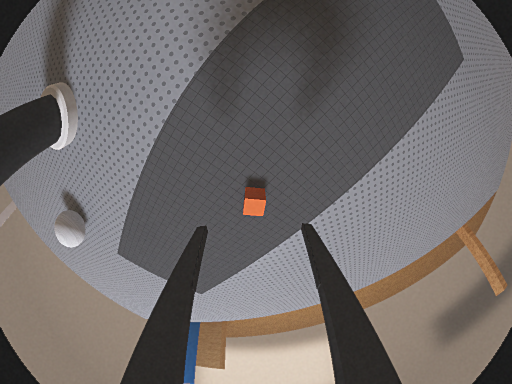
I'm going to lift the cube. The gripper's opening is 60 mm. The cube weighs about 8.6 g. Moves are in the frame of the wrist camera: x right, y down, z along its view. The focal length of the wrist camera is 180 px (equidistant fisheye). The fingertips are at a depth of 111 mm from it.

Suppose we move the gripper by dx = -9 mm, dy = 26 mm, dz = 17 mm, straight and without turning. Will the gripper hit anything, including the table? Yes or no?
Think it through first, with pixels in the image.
Path of the gripper's tip: [254, 228] to [242, 256]
Height above the table: 85 mm to 85 mm
Nothing is in the way.
Answer: No

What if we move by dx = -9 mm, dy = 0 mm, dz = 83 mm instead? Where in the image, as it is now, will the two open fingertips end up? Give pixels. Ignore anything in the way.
[219, 213] and [274, 212]

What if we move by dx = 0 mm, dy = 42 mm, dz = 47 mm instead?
[222, 261] and [287, 259]

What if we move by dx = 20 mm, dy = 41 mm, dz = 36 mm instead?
[243, 266] and [311, 262]

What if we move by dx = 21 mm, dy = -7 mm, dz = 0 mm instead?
[240, 218] and [332, 214]
